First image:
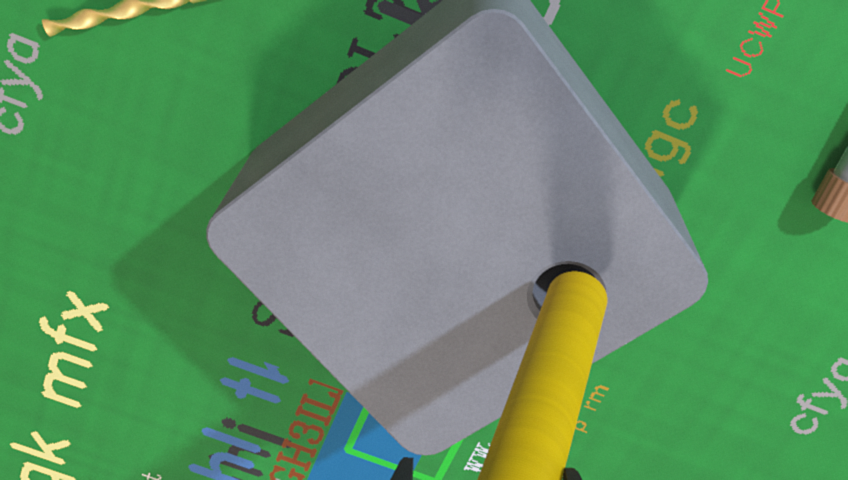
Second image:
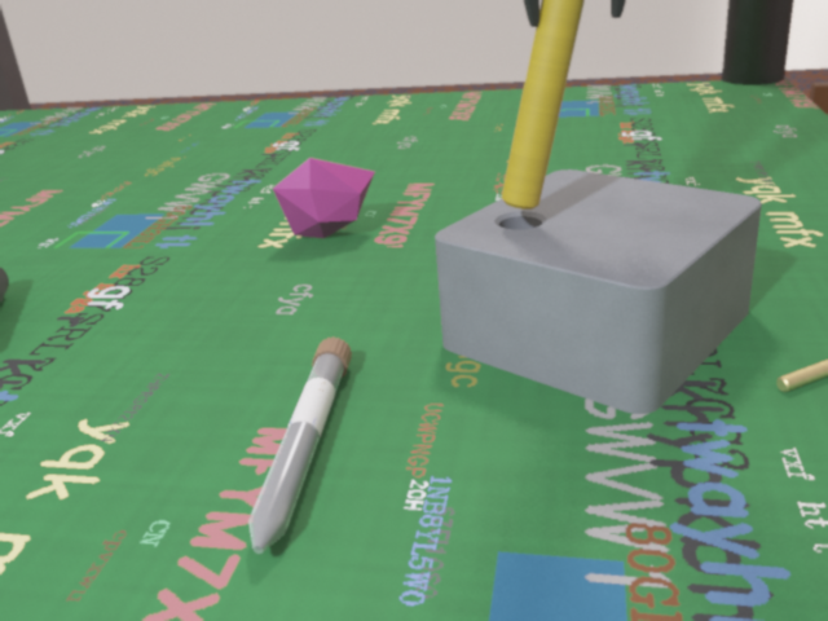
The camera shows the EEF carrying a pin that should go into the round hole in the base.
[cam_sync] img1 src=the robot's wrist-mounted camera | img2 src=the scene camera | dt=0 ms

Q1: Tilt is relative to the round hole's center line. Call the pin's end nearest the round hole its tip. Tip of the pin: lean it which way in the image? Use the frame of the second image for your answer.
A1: Right
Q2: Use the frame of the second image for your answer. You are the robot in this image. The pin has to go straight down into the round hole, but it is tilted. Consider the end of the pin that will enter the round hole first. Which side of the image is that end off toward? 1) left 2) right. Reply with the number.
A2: 1
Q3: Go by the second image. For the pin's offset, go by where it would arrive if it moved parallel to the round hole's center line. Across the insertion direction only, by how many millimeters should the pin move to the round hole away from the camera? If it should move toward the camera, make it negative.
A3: +4.9 mm
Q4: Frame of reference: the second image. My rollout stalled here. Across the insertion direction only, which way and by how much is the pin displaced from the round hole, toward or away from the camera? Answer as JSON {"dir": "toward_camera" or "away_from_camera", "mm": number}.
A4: {"dir": "toward_camera", "mm": 4.9}
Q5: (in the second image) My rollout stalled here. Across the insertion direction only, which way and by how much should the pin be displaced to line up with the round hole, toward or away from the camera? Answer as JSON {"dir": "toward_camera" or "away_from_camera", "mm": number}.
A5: {"dir": "away_from_camera", "mm": 4.9}
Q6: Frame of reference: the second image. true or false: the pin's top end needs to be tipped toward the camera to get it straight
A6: true
